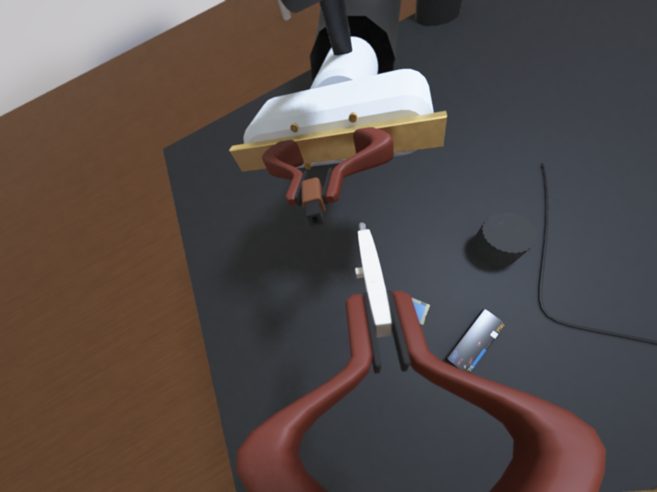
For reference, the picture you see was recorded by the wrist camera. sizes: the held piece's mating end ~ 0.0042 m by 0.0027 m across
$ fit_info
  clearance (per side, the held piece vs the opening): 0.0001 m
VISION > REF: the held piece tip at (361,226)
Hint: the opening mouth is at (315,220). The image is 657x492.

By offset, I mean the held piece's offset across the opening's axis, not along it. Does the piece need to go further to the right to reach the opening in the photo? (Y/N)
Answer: N

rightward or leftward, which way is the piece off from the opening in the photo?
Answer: rightward

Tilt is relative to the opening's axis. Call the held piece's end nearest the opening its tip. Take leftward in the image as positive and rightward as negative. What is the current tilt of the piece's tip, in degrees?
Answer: -2°

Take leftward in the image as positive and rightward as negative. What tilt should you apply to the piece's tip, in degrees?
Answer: 2°

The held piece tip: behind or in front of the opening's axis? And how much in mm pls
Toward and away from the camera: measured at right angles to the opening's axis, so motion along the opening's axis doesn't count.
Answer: 1 mm in front

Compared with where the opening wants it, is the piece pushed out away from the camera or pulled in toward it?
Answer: Pulled in

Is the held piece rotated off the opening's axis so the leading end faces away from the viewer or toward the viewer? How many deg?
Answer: 5° away

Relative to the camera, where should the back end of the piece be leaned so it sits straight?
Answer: Away from the camera

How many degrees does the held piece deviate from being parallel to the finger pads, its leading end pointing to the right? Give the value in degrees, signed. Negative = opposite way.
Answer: 0

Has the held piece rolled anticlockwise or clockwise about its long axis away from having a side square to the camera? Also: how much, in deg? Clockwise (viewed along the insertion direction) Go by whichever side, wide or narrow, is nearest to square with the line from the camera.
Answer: Hard to tell from this view: somewhere between 18° clockwise and 16° anticlockwise. I'd look again from closer, or from another side.

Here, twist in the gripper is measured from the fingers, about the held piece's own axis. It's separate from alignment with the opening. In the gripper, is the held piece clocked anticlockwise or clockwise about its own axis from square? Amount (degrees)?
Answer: Hard to tell from this view: somewhere between 1° anticlockwise and 35° anticlockwise. A closer look or another angle would help.

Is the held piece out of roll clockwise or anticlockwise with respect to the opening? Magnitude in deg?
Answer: Can't tell exactly from this view: somewhere between 27° clockwise and 7° anticlockwise. I'd look again from closer, or from another side.

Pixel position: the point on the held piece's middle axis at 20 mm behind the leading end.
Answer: (369,263)

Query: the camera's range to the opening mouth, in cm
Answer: 10.8 cm

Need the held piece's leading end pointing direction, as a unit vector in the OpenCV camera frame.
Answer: [-0.04, -0.71, 0.70]

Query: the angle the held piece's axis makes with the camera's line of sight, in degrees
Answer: 42

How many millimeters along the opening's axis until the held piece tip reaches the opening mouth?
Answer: 9 mm

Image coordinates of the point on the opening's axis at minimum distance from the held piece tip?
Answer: (316,235)

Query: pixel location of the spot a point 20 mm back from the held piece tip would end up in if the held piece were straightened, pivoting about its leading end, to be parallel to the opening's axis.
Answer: (371,266)

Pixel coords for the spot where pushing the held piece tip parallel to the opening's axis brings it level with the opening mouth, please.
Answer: (358,210)
